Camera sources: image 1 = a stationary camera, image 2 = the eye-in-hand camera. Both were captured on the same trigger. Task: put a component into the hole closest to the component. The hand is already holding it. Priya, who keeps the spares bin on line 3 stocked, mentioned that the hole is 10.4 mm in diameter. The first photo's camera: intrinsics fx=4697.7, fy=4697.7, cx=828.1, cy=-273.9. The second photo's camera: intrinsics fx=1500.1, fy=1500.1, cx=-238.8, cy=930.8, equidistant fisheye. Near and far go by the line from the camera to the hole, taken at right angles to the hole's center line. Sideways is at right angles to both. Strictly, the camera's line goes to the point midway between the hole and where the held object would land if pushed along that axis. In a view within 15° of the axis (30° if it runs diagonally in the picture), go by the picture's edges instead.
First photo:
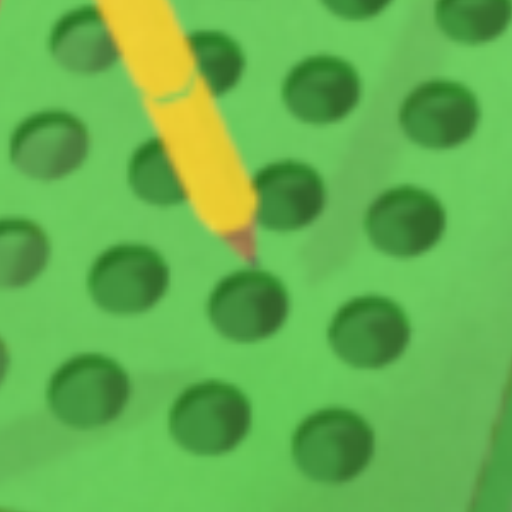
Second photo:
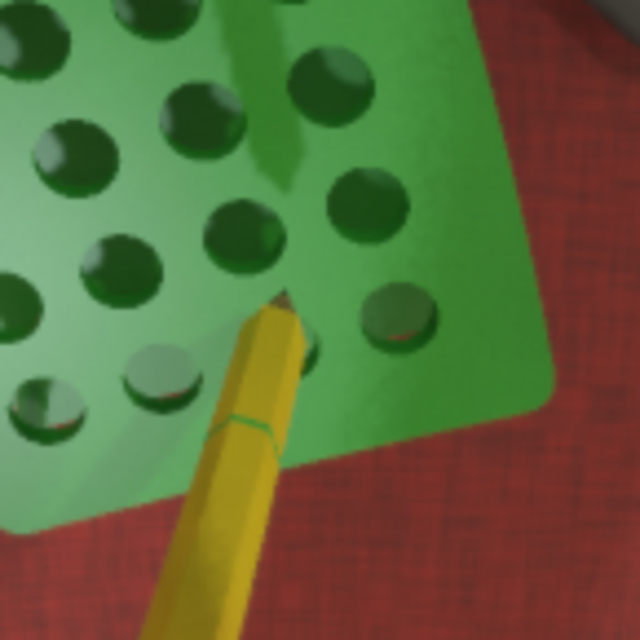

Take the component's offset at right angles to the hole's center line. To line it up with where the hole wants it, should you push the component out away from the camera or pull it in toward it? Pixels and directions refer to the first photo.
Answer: Push out
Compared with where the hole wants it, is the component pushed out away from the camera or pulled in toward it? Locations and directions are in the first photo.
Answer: Pulled in
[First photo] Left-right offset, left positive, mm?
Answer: -2 mm
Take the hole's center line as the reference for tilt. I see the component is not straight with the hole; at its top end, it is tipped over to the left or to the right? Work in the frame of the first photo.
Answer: It is tipped to the left.
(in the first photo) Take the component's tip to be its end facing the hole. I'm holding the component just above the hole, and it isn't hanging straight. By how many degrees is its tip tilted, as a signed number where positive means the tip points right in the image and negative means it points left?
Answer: 6.9°
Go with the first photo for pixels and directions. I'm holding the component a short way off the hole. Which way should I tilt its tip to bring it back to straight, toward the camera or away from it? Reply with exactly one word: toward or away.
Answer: away
